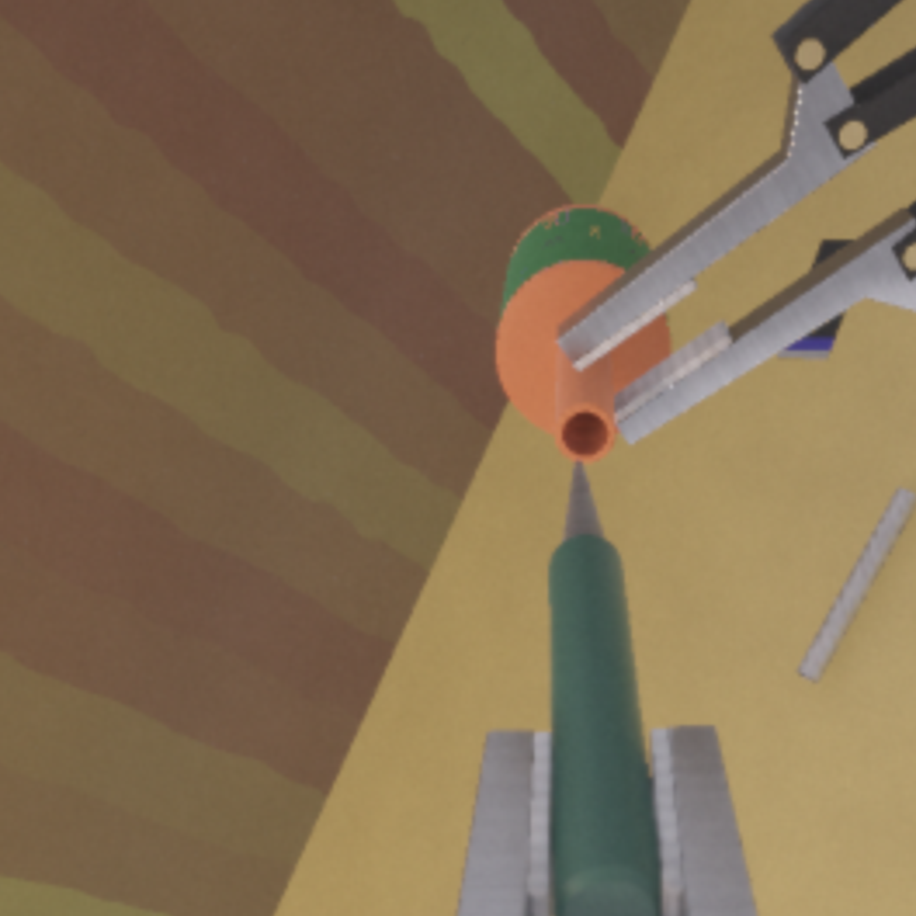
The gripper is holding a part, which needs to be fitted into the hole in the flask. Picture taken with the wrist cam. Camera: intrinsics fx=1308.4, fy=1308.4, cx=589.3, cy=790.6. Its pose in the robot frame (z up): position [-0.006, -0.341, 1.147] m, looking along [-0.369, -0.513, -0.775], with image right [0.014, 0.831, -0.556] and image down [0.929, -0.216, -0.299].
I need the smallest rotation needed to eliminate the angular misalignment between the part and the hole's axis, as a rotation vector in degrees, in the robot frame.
[1, 1, -2]

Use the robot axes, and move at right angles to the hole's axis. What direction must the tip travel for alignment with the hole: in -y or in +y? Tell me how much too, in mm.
-y, 0.6 mm

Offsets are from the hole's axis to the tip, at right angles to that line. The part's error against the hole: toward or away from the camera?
Toward

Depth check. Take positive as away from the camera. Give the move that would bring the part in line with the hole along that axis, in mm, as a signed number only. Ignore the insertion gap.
+3.3

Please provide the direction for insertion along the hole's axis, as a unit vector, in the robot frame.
[-0.85, -0.29, -0.44]

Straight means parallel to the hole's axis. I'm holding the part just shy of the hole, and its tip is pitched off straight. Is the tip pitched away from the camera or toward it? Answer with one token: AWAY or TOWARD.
AWAY

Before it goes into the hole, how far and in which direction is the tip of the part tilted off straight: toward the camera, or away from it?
2° away from the camera

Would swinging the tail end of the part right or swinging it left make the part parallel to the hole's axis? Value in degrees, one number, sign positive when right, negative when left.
-1

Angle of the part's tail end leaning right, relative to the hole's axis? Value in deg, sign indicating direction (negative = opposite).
1

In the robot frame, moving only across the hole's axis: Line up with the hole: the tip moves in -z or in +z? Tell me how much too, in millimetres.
-z, 3.0 mm
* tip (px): [578, 464]
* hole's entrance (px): [585, 434]
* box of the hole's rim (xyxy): [562, 411, 608, 456]
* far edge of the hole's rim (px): [585, 456]
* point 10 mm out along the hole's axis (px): [585, 455]
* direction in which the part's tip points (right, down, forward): [-0.03, -0.56, 0.82]
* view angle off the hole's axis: 21°
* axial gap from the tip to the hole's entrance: 22.2 mm
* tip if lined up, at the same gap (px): [585, 482]
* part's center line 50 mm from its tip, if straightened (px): [579, 603]
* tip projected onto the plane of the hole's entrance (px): [578, 417]
